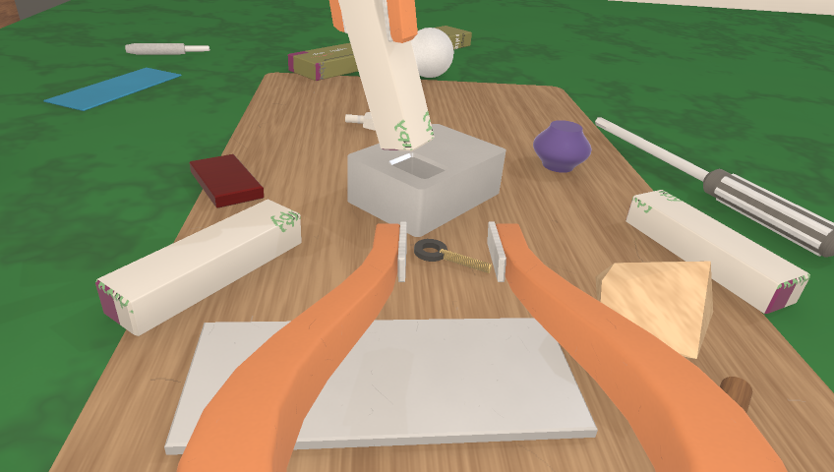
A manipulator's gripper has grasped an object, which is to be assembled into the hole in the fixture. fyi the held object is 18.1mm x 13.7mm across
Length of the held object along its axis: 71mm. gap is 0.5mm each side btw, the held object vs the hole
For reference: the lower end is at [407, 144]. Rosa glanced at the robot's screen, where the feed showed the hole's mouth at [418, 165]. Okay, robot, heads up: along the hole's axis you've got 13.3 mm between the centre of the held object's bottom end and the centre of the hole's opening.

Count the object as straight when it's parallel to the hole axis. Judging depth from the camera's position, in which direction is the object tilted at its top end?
Away from the camera's position
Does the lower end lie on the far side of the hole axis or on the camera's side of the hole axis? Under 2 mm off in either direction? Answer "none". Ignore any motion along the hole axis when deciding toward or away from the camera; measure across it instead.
Camera's side
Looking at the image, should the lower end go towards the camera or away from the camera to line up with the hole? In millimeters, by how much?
10.7 mm away
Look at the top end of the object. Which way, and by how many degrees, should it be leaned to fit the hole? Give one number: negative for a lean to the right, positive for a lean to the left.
-18°
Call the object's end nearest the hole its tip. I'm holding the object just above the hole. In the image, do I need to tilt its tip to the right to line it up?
No
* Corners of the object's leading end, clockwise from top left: [383, 150], [403, 139], [432, 139], [412, 151]
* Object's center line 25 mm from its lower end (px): [391, 82]
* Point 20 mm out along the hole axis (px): [421, 120]
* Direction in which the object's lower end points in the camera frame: [0.24, 0.87, 0.43]
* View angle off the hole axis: 65°
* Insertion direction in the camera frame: [-0.07, 0.85, 0.53]
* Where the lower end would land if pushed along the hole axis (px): [405, 175]
